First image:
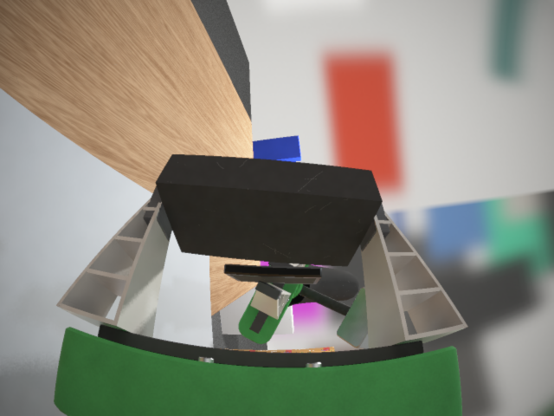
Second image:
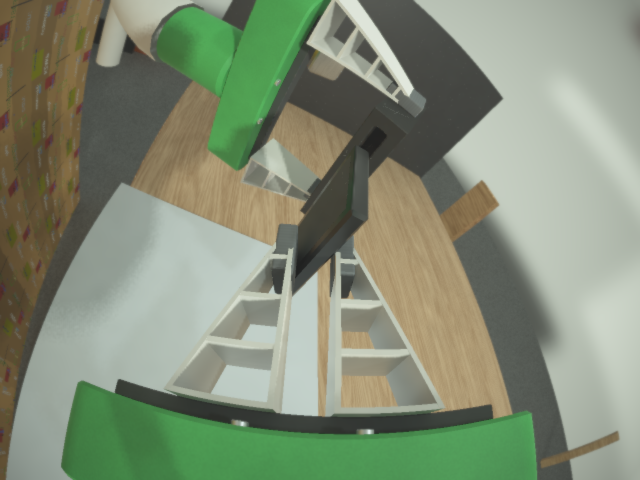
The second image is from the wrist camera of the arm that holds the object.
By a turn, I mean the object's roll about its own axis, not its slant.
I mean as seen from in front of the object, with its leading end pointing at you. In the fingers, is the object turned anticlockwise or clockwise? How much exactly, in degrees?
anticlockwise, 25°
